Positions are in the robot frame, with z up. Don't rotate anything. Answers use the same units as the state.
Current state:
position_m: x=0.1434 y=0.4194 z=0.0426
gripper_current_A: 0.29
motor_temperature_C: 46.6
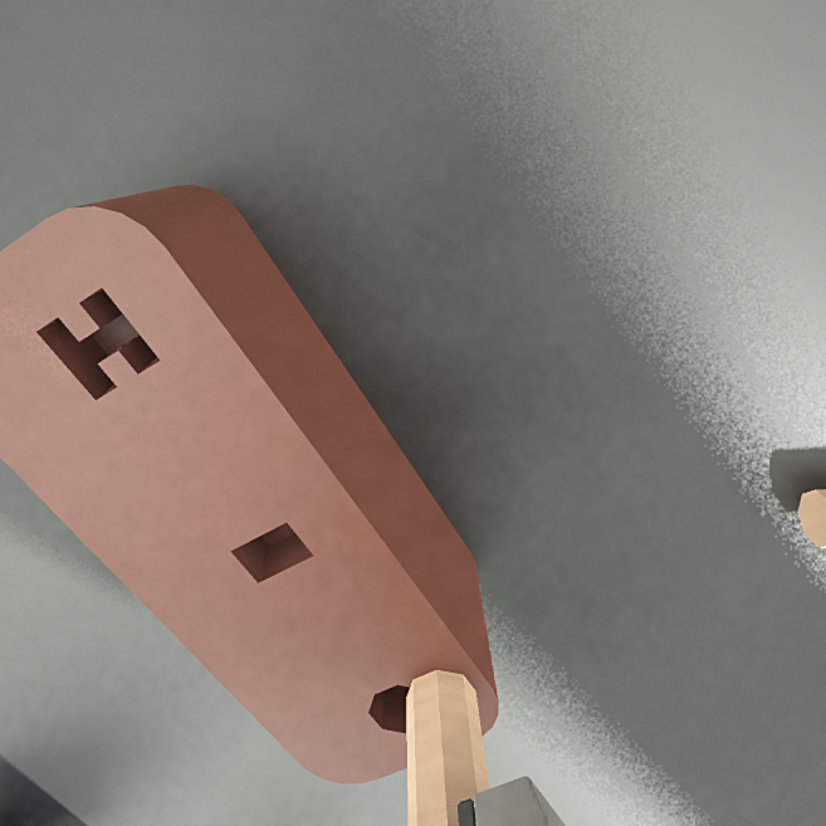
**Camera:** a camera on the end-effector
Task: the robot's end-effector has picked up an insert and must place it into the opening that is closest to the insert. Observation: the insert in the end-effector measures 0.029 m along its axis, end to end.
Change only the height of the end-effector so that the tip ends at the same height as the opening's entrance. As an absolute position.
x=0.1434 y=0.4194 z=0.0424
